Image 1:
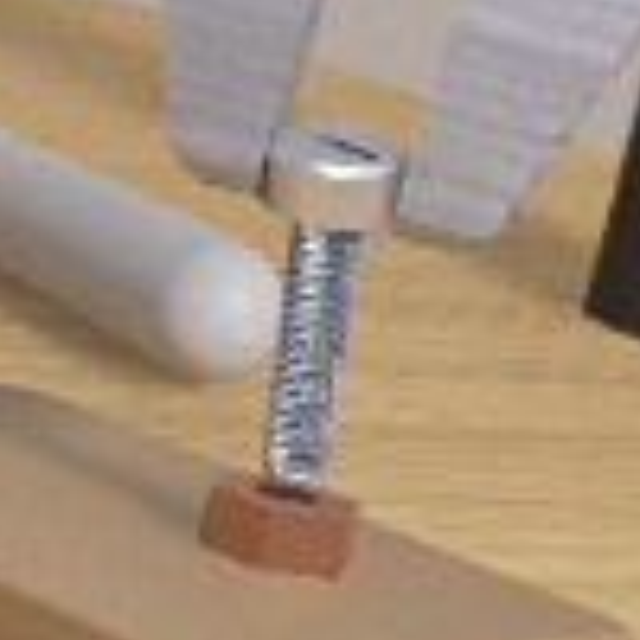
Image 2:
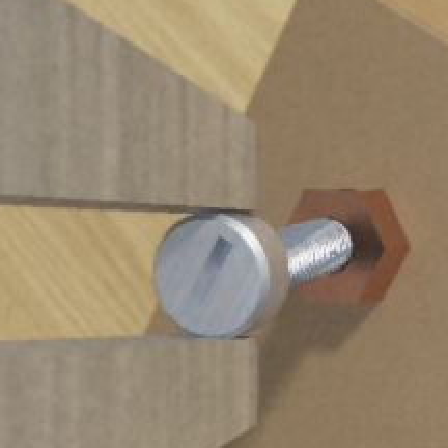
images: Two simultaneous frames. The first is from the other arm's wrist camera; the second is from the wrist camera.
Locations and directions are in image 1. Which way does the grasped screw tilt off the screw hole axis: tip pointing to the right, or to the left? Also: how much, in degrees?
5° right
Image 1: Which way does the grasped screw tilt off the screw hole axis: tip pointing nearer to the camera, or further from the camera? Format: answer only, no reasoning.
Further
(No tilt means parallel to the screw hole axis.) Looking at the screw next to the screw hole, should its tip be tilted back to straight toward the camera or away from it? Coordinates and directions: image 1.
Its tip should be tilted back toward the camera.
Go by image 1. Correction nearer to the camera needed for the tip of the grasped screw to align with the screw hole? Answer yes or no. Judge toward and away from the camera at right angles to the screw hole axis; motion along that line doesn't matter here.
No
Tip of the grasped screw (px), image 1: (293, 467)
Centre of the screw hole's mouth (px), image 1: (286, 493)
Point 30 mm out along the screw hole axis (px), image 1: (386, 74)
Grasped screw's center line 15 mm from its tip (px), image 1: (321, 269)
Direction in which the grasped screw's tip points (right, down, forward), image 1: [-0.05, 0.84, 0.54]
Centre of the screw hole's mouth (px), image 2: (329, 245)
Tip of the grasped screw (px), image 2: (327, 244)
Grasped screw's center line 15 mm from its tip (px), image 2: (258, 263)
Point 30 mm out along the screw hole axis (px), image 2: (94, 259)
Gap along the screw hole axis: 2.2 mm
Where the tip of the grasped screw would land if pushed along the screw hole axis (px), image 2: (340, 244)
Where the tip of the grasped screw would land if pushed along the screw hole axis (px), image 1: (286, 497)
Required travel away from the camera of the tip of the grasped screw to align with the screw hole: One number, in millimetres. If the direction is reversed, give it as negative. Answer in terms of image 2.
1.2
